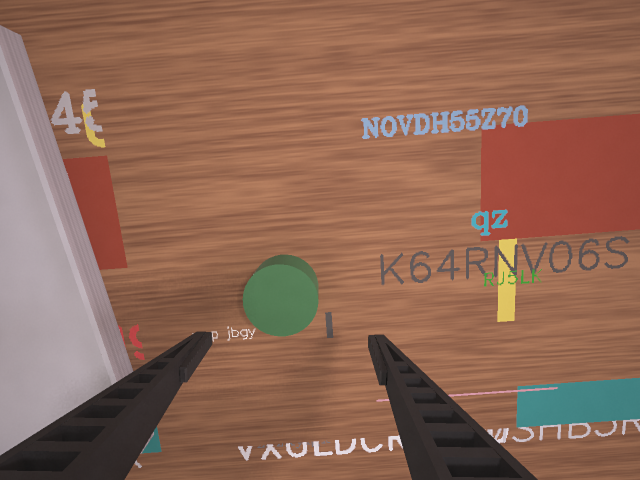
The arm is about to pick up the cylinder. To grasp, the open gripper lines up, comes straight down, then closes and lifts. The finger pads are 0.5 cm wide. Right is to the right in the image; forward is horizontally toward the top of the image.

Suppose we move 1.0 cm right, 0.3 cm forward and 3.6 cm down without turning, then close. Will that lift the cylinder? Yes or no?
No
